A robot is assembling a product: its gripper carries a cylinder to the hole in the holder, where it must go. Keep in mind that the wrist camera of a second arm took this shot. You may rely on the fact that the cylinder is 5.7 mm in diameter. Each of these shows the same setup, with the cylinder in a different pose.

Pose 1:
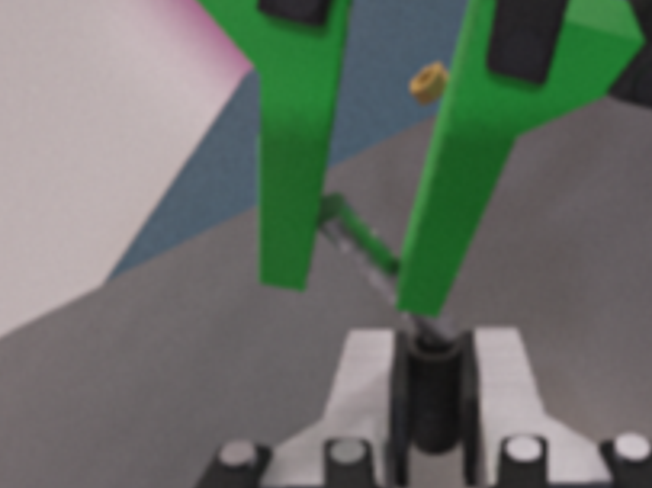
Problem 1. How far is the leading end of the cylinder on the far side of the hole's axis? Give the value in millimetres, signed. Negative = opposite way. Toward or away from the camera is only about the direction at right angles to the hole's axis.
1
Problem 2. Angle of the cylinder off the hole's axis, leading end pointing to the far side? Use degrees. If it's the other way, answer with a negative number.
17
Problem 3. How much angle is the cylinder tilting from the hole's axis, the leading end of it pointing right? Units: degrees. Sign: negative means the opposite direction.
28
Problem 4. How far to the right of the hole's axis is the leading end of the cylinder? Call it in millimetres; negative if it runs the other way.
1

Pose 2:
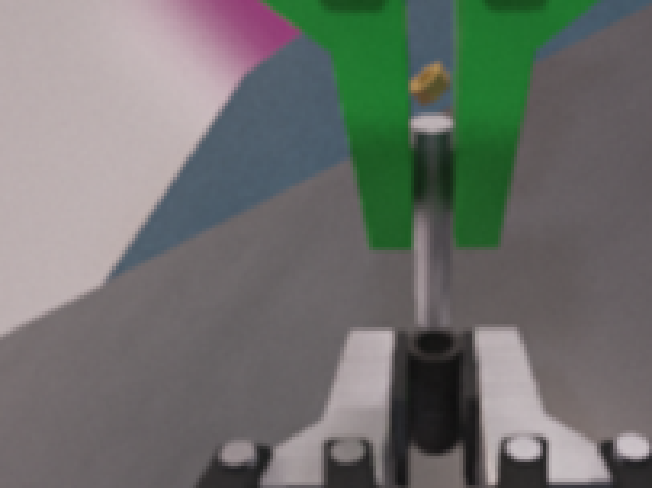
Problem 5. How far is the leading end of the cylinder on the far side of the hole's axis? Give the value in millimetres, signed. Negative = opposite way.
0
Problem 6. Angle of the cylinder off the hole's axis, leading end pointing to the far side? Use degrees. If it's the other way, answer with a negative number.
0
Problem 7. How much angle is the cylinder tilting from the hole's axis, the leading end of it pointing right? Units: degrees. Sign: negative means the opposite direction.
0
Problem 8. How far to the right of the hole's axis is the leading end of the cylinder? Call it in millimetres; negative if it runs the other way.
0

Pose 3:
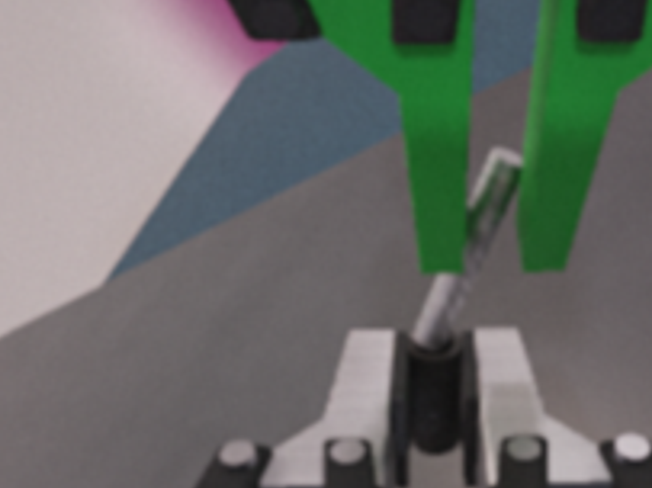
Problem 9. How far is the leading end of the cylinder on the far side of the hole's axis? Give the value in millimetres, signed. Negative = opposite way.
-1
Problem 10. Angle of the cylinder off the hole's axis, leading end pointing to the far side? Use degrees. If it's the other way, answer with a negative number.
-6
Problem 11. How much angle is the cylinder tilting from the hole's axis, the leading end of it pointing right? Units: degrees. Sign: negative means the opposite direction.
-22
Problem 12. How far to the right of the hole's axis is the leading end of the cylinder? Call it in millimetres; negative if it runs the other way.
-1

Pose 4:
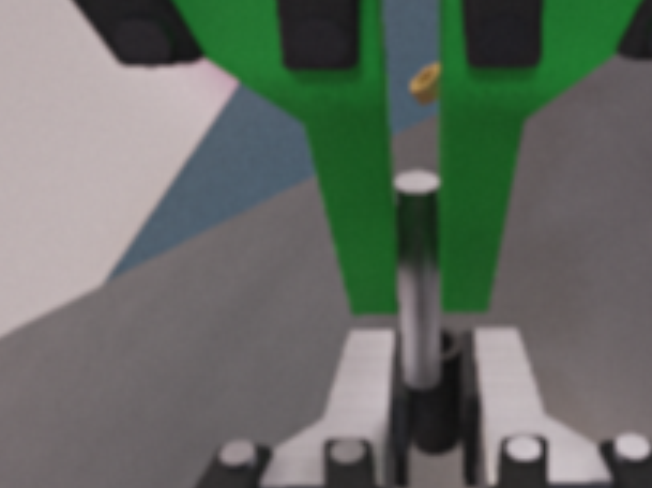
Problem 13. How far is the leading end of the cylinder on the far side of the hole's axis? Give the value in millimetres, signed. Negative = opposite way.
-11
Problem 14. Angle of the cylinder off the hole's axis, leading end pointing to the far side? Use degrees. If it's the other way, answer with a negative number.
0
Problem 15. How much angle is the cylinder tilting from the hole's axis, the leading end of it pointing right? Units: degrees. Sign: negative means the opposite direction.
0
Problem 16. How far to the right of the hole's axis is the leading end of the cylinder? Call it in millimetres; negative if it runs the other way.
-2
